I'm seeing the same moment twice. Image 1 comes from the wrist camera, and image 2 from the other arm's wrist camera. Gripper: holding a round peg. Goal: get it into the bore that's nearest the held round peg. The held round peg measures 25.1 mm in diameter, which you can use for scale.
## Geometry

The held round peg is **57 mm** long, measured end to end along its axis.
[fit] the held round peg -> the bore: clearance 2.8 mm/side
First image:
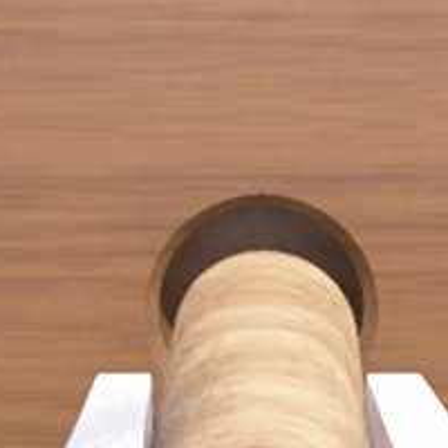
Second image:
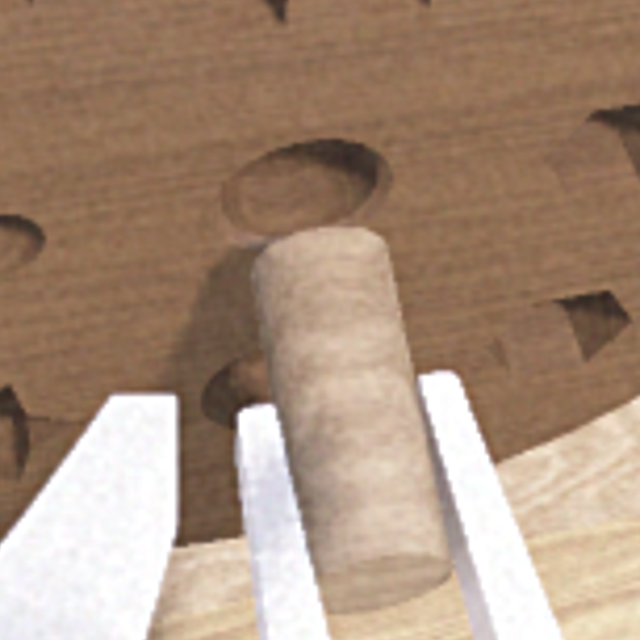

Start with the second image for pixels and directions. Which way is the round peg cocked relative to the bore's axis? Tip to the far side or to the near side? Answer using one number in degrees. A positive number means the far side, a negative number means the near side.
-4.1
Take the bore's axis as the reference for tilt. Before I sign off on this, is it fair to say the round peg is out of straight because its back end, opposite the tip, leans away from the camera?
Yes
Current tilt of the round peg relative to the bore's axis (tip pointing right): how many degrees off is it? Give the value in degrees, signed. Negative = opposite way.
+4.2
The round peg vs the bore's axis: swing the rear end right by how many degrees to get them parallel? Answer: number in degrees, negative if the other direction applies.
+4.2
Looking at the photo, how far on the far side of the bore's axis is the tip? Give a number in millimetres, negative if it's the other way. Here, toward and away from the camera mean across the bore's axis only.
-0.2
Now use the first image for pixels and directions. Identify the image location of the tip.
(264, 340)
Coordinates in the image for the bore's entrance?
(261, 311)
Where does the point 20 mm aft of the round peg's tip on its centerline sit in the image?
(263, 403)
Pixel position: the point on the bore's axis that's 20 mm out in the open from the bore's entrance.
(267, 354)
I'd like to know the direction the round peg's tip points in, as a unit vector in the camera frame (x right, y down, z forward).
[0.06, -0.09, 0.99]
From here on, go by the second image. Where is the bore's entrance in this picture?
(303, 197)
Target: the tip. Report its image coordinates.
(319, 262)
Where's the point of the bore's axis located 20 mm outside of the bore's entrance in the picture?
(327, 289)
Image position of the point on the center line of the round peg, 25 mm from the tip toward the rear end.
(343, 393)
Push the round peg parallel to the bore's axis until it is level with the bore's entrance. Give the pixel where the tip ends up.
(302, 197)
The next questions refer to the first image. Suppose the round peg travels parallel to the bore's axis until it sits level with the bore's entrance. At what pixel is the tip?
(260, 310)
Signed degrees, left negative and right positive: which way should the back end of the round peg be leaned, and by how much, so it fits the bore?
+3.9°
